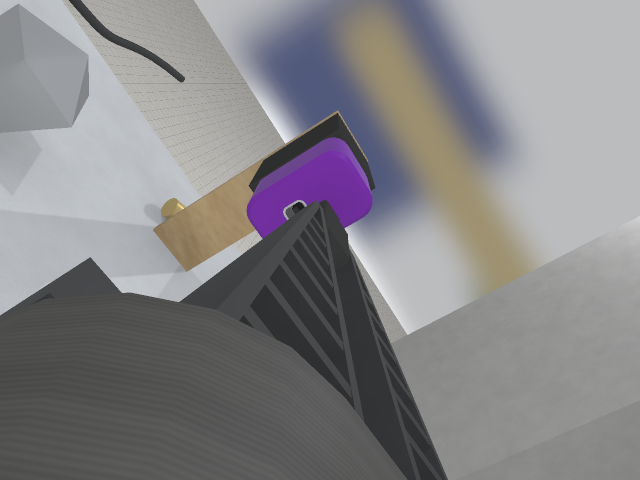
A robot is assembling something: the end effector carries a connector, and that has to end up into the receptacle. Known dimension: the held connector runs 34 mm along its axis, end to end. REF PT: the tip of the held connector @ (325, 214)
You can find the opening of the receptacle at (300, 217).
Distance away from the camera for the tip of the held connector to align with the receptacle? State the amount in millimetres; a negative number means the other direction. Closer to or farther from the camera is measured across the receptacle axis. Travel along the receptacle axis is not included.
+3.3
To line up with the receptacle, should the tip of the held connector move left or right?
Left
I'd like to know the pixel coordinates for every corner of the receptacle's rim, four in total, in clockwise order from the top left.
(283, 210), (300, 200), (316, 224), (299, 234)
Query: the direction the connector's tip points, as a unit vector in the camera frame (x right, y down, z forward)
[0.01, -0.37, 0.93]
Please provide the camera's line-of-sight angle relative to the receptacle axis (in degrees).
19.7°
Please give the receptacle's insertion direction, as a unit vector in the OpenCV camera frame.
[0.01, -0.37, 0.93]
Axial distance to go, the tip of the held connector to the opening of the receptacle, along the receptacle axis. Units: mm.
3.2 mm
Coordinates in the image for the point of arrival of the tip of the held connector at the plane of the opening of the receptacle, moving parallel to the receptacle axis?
(325, 212)
